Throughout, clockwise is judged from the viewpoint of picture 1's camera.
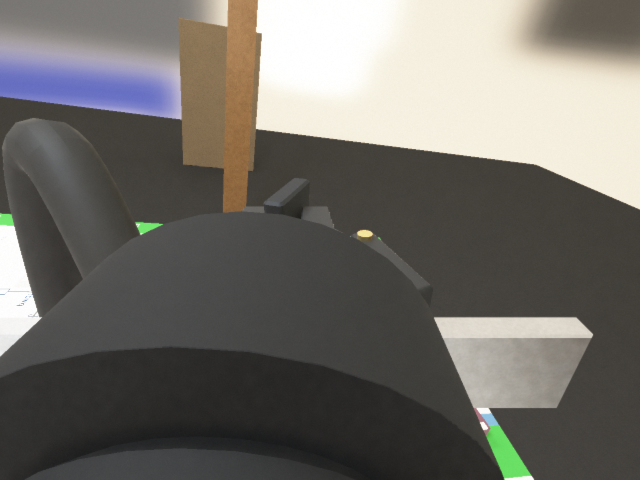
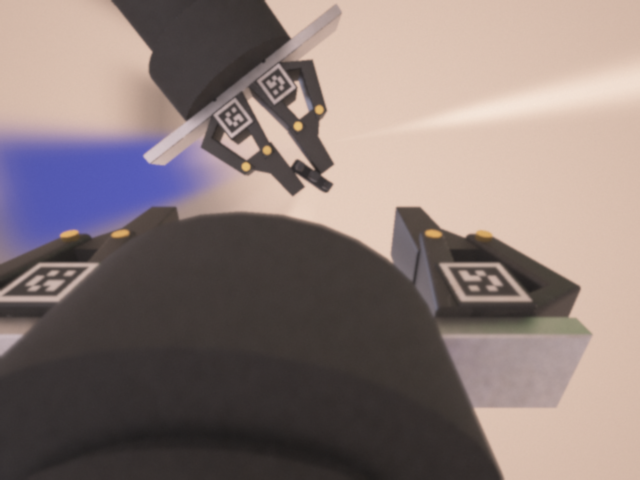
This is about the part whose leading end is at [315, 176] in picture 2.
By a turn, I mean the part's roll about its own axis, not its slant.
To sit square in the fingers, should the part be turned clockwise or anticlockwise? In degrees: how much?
Anticlockwise, 18°
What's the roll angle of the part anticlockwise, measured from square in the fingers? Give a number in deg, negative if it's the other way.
-18
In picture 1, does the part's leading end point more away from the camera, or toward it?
Away
